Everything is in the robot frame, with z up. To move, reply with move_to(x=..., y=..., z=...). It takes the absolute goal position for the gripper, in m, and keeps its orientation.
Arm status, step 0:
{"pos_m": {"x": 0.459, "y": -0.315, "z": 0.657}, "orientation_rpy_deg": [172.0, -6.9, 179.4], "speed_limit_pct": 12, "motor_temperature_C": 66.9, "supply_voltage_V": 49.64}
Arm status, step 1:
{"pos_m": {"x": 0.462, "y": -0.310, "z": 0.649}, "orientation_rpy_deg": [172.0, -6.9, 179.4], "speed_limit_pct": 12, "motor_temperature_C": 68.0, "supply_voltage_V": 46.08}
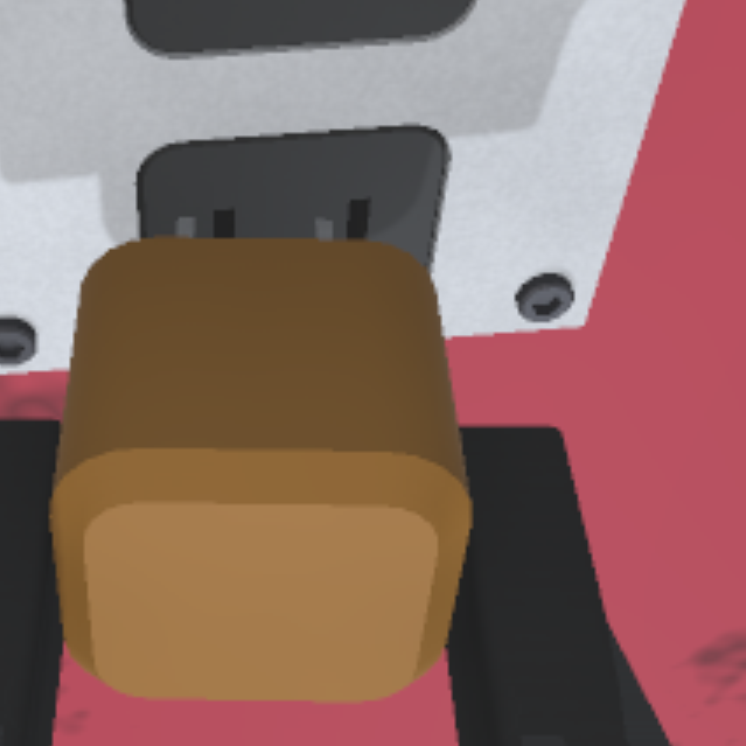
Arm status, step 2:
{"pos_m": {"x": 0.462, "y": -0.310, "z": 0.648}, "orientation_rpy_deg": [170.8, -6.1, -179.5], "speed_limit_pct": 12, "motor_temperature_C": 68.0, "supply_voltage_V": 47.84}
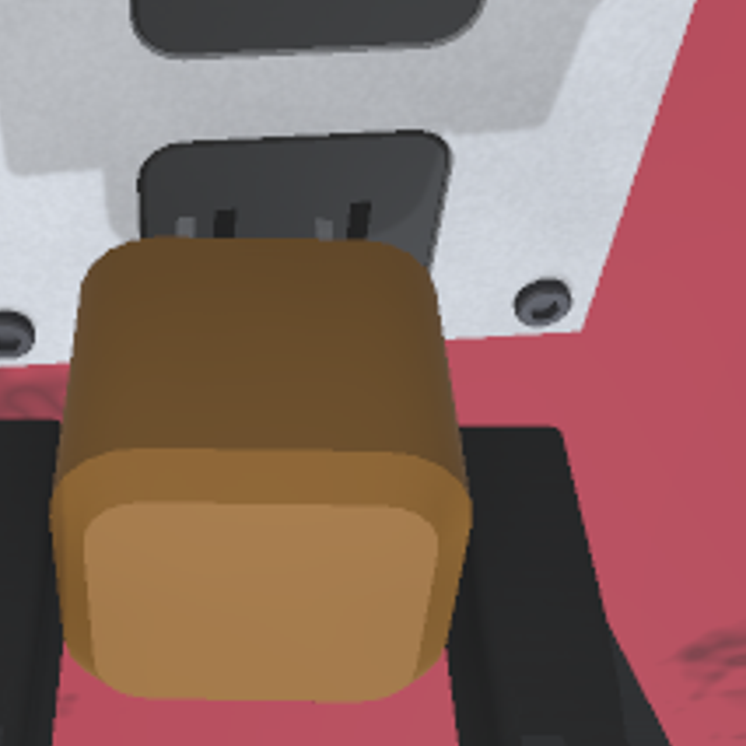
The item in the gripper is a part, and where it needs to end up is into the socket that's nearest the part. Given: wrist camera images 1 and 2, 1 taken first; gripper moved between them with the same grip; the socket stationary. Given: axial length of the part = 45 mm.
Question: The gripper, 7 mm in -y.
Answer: move_to(x=0.462, y=-0.317, z=0.648)

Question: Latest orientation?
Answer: [170.8, -6.1, -179.5]

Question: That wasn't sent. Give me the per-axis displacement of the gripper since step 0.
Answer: {"x": 0.003, "y": 0.005, "z": -0.009}
